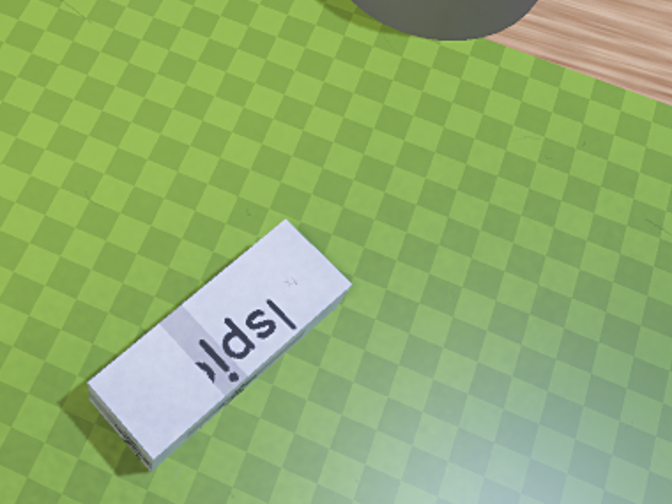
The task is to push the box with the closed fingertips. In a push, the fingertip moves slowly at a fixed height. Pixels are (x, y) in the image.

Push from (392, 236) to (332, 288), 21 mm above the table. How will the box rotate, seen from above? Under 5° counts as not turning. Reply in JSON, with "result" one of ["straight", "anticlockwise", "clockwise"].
{"result": "straight"}
